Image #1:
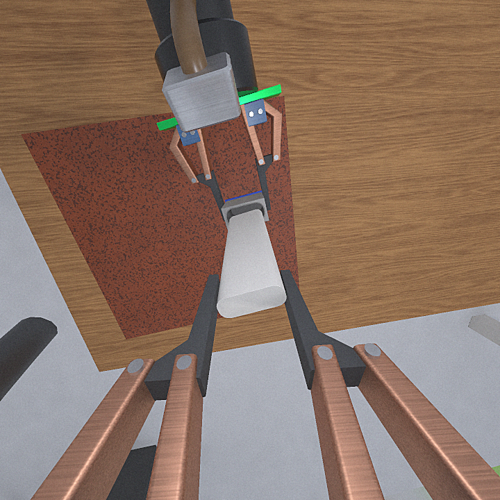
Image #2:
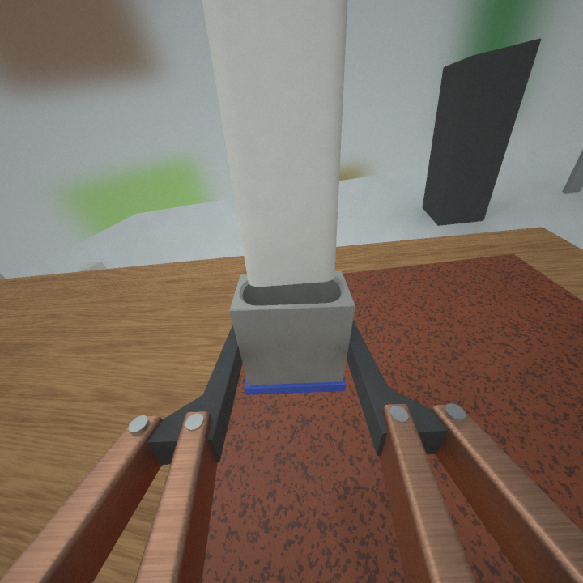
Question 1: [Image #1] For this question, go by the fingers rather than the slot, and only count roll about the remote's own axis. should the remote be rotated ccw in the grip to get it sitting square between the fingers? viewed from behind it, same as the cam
no
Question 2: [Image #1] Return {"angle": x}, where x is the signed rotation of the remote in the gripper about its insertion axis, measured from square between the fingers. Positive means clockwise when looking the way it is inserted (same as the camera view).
{"angle": -14}
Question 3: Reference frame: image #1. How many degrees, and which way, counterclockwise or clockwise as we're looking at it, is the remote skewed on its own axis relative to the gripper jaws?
14 degrees counterclockwise
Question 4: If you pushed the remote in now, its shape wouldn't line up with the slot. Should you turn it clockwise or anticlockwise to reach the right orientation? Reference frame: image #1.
Turn it clockwise.
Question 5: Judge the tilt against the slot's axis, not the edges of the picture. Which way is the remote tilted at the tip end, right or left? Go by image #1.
Left
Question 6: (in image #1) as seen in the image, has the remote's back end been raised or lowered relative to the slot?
it's been lowered.
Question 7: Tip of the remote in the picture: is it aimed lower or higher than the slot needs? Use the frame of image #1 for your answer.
higher
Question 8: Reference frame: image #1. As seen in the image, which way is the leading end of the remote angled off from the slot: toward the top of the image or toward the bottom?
top
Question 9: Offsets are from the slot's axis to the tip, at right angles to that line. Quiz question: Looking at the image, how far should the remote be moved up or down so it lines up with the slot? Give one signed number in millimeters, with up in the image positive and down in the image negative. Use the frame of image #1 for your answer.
+3.5 mm
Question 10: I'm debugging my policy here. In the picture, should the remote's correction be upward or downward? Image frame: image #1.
Upward
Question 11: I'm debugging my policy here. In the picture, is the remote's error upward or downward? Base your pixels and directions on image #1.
Downward
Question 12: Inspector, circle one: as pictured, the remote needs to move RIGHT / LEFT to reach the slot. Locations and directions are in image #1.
Left
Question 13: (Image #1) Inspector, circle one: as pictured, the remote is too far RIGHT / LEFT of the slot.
Right
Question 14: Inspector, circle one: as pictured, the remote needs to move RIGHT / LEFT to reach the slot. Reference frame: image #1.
Left
